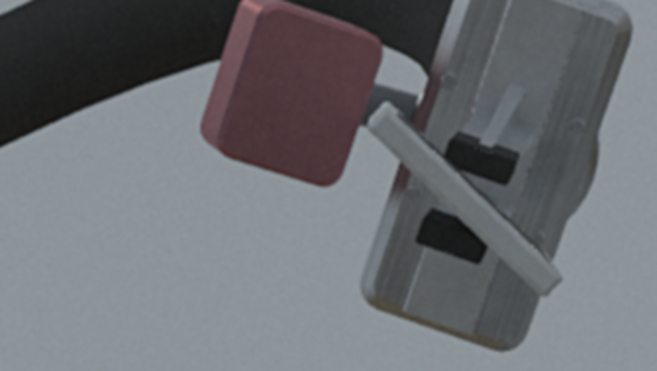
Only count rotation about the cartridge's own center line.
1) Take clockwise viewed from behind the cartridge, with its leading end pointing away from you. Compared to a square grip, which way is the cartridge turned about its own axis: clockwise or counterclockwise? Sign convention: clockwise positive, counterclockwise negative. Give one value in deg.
-25
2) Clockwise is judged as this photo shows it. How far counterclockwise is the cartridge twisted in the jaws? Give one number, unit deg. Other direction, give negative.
-25
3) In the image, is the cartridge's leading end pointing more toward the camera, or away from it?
toward
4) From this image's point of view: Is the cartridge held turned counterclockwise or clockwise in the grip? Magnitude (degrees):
25 deg clockwise
